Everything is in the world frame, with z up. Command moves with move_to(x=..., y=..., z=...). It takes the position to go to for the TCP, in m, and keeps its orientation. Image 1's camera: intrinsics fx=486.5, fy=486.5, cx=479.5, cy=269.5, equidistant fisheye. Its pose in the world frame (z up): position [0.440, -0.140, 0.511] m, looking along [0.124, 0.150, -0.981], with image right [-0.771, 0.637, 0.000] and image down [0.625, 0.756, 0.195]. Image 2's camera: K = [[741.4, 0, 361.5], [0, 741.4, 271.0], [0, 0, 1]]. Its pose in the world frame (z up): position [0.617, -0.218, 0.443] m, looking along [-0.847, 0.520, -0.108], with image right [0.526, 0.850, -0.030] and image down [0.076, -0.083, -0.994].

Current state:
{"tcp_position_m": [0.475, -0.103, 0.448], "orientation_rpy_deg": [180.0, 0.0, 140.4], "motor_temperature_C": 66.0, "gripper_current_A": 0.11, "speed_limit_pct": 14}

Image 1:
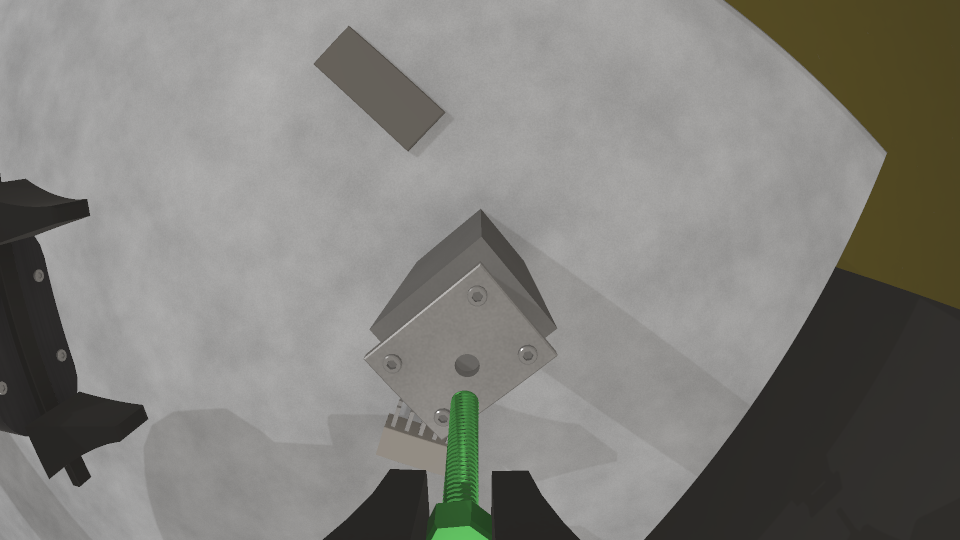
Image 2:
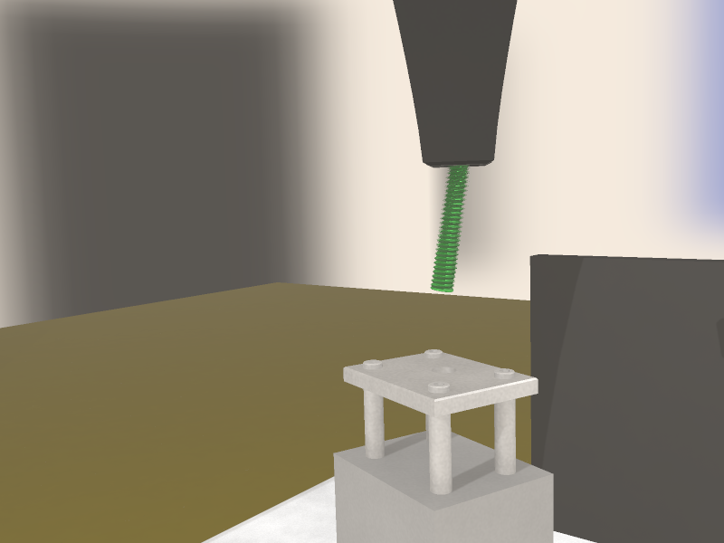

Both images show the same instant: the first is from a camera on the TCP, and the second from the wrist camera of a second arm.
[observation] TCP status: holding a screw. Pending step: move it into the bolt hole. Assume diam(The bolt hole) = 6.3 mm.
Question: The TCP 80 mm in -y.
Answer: move_to(x=0.475, y=-0.183, z=0.448)
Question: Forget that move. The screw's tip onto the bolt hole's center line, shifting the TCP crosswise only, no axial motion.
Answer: move_to(x=0.475, y=-0.103, z=0.448)
